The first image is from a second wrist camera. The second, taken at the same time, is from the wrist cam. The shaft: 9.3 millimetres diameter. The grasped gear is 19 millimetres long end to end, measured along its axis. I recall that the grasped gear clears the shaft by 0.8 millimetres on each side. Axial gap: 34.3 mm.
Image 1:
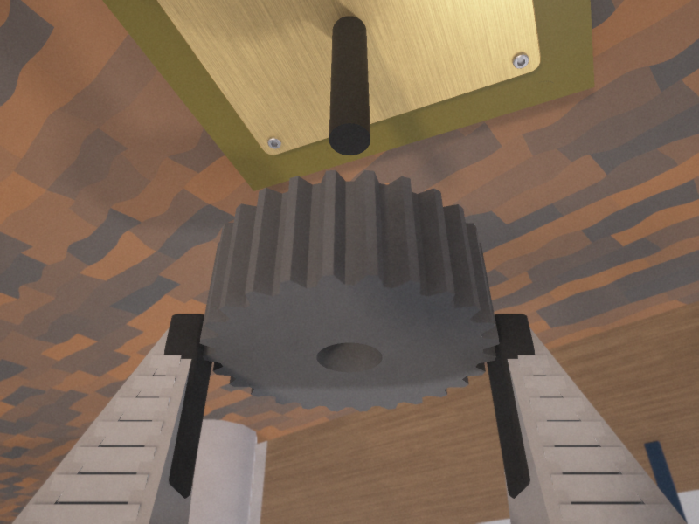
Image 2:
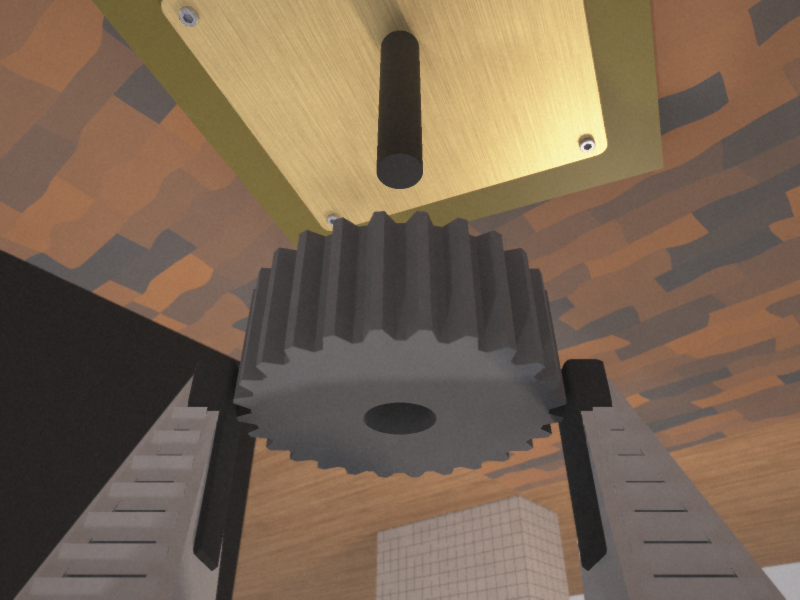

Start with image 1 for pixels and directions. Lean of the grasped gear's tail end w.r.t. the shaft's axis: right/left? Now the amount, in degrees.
0°
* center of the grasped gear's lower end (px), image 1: (349, 264)
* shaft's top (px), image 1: (349, 139)
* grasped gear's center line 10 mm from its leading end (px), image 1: (349, 310)
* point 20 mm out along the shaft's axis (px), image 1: (349, 206)
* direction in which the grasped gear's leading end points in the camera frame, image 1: [0.00, -0.81, 0.59]
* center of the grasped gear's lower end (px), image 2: (399, 313)
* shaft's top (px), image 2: (399, 171)
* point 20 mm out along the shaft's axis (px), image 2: (399, 247)
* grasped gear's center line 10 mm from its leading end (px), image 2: (399, 365)
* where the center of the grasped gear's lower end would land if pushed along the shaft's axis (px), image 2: (400, 171)
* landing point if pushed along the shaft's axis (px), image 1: (349, 139)
